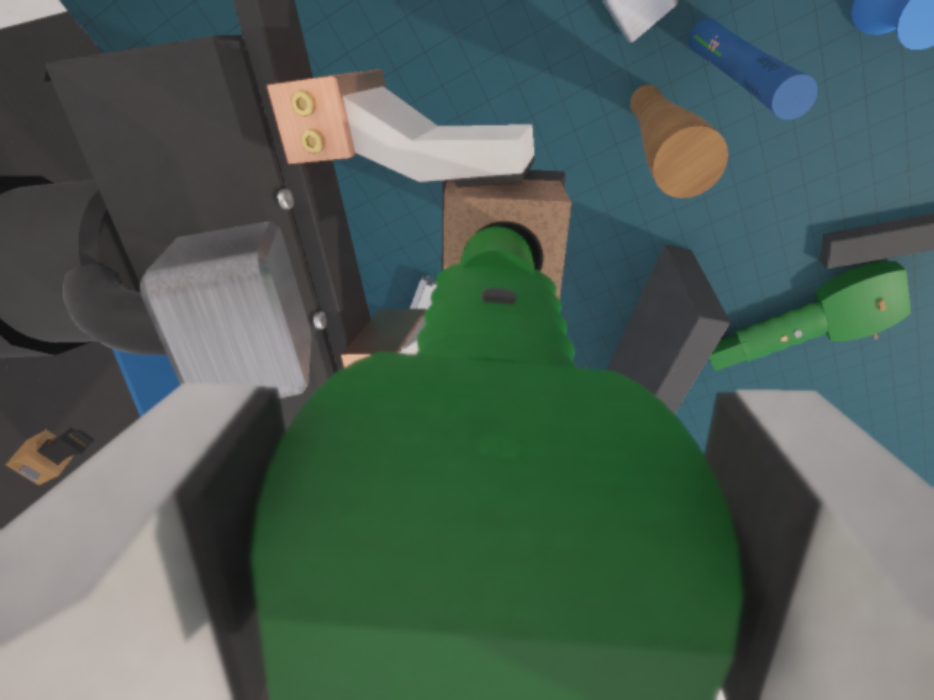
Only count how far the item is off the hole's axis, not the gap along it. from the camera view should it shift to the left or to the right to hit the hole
to the right

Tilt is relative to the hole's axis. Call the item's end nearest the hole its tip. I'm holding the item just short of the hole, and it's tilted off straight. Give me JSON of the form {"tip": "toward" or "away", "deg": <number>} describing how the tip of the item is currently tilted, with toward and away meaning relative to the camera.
{"tip": "away", "deg": 5}

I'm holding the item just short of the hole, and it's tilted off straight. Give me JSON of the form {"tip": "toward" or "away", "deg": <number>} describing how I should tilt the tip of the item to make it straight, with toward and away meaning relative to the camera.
{"tip": "toward", "deg": 5}

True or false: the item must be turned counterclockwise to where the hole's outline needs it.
True
